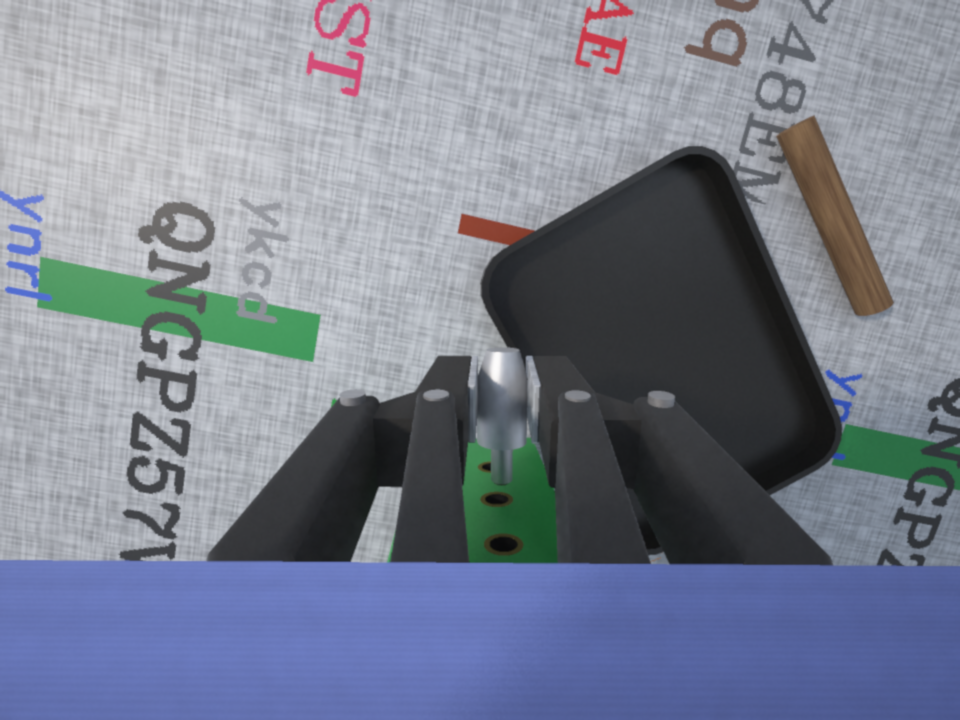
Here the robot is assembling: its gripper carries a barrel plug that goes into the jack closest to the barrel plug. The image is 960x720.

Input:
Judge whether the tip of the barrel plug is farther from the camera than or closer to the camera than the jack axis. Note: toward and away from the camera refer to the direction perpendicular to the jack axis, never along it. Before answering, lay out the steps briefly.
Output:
Tip at [501, 482], jack at [496, 499]
Gap along the axis ≈ 3.4 mm
Pushed straight in, it lands at [501, 494]
Its miss has a component of 4.5 px farther from the camera
Scale that way ≈ 1.81 px/mm
Offset = 4.5 / 1.81 = 2.5 mm
Final answer: Farther

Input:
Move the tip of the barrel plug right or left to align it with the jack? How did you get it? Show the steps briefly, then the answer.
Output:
Tip at [501, 482], jack at [496, 499]
Gap along the axis ≈ 3.4 mm
Pushed straight in, it lands at [501, 494]
Its miss has a component of 4.8 px right
Scale that way ≈ 3.94 px/mm
Offset = 4.8 / 3.94 = 1.2 mm
Final answer: Left

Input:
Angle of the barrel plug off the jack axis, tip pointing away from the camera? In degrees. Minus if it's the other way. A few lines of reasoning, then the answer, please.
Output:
Tip at [501, 482]
30 mm back along its center line: [502, 366]
If it were straight, that would be at [501, 366]
The difference has a component of 0.0 px farther from the camera
At about 0.79 px/mm, that's 0.0 / 0.79 = 0.0 mm
Its tail end leans asin(0.0 / 30) = 0° that way
Final answer: 0
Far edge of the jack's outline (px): [496, 493]
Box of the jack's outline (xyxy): [484, 493, 508, 504]
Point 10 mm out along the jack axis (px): [496, 461]
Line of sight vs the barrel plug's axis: 65°
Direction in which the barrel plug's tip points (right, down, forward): [0.00, 0.98, 0.17]
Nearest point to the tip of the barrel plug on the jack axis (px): [496, 486]
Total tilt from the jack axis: 0°
